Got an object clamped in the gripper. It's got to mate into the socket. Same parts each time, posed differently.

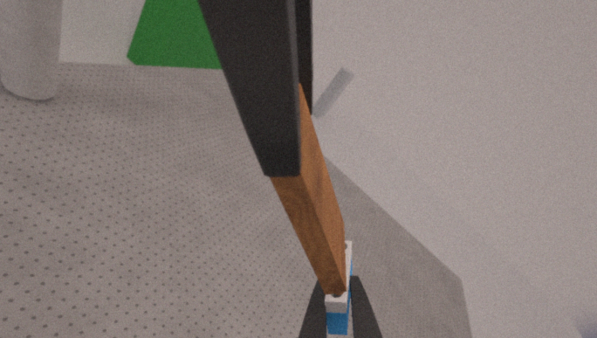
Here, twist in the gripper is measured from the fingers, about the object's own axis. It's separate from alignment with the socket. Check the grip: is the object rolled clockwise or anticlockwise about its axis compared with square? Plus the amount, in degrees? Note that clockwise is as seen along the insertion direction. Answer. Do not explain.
0 degrees
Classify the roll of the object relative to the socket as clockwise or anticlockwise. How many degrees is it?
6 degrees anticlockwise
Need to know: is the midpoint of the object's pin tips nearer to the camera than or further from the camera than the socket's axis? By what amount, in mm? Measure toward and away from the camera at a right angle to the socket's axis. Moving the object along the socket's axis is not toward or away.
0.0 mm
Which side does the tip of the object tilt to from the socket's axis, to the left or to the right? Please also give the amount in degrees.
12 degrees right
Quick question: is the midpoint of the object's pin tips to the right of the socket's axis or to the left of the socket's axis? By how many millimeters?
0.1 mm right
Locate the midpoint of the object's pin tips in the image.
(339, 265)
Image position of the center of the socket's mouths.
(339, 267)

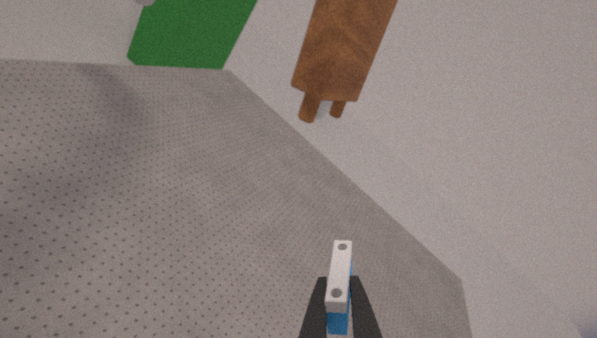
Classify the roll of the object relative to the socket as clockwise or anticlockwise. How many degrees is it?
12 degrees clockwise
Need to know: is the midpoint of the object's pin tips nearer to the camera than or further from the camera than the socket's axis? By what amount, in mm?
4.6 mm nearer
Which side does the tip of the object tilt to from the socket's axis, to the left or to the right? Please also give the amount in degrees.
24 degrees left
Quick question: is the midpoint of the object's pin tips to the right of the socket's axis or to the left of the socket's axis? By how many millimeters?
3.1 mm left
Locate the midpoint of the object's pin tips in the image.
(321, 118)
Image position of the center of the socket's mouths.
(339, 267)

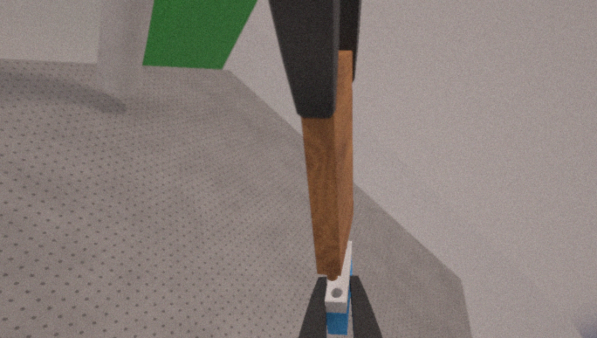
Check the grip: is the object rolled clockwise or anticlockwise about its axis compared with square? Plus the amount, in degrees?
0 degrees
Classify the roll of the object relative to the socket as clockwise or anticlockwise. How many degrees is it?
3 degrees clockwise
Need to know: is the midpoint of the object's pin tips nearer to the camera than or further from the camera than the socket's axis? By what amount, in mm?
2.6 mm nearer
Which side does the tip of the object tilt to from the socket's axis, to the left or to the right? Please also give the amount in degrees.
0 degrees
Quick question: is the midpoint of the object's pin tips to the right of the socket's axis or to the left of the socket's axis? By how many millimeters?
0.3 mm left
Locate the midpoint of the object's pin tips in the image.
(338, 254)
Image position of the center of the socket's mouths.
(339, 267)

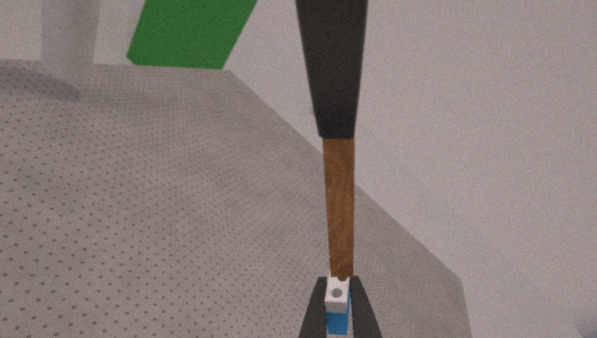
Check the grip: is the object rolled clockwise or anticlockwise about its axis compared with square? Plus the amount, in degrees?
2 degrees anticlockwise
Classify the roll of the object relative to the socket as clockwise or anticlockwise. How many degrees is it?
4 degrees anticlockwise
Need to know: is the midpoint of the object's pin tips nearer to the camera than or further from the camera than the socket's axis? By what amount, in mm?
1.1 mm further
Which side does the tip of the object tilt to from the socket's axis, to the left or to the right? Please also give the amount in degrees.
1 degree left
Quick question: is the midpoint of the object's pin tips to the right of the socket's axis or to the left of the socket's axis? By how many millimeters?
1.7 mm right
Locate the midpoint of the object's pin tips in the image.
(342, 253)
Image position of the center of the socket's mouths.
(339, 267)

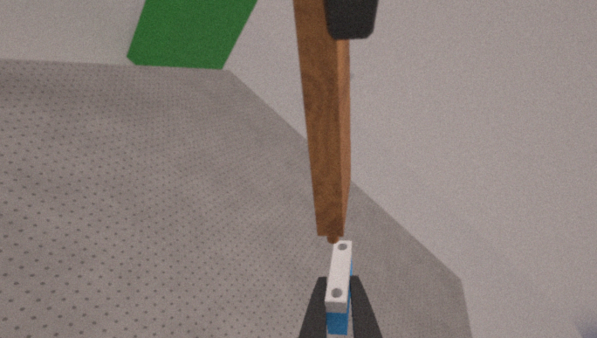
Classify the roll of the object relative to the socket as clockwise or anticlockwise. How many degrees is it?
0 degrees
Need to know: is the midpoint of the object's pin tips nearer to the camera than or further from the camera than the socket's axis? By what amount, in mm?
0.0 mm
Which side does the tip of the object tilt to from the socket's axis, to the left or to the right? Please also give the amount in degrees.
0 degrees
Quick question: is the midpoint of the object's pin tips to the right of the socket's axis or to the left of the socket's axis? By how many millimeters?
0.0 mm
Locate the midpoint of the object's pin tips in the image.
(337, 217)
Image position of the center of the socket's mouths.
(339, 267)
